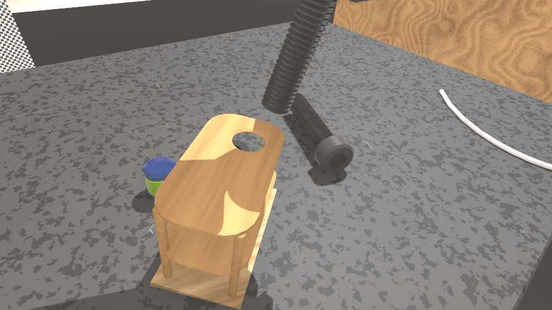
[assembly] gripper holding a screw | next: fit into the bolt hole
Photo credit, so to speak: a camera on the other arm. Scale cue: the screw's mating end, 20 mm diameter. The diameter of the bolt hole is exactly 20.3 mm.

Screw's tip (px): (275, 106)
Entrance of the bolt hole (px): (248, 140)
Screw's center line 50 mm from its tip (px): (304, 34)
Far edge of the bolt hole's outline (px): (250, 130)
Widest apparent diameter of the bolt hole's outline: 33 px
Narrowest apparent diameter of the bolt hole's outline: 20 px
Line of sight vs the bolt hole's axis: 52°
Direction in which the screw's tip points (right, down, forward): [-0.33, 0.72, 0.61]
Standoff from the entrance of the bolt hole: 0.0096 m
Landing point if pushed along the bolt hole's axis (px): (273, 118)
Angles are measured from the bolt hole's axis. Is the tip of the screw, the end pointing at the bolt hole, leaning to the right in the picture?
No
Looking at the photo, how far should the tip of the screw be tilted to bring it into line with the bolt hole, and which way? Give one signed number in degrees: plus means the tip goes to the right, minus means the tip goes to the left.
11°
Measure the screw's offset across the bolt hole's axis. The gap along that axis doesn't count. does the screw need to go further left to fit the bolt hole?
yes
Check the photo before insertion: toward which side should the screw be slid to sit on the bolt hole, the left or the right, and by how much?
The left, 13.3 mm
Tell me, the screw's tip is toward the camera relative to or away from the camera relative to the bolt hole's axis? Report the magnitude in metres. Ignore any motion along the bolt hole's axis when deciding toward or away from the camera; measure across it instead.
Away, 0.0285 m
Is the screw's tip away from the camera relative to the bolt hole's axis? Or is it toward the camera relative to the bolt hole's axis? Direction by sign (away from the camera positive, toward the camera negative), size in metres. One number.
0.0285
